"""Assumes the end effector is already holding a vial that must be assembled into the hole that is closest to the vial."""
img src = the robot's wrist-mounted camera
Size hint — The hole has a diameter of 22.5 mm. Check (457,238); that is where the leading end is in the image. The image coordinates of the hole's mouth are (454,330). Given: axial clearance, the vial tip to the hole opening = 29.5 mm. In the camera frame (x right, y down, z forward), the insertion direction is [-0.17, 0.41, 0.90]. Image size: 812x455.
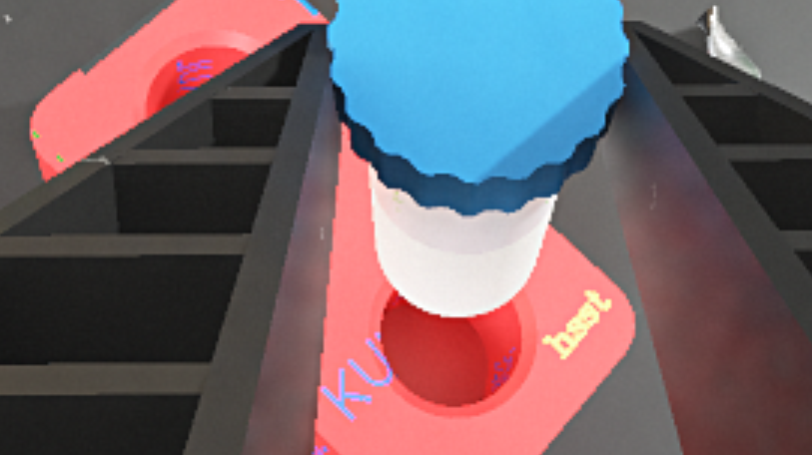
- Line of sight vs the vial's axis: 16.9°

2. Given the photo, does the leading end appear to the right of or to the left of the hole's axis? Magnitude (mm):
Left, 5.1 mm
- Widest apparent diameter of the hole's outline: 147 px
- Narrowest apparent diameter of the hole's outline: 140 px

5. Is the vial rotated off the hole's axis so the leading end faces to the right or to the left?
Right
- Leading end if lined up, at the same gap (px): (494,281)
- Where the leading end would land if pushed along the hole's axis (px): (421,292)

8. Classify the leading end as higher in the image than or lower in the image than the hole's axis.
Higher
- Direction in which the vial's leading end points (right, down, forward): [-0.01, 0.42, 0.91]

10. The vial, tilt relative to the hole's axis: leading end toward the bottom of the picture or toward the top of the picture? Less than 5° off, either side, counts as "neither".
neither
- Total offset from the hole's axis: 7.7 mm
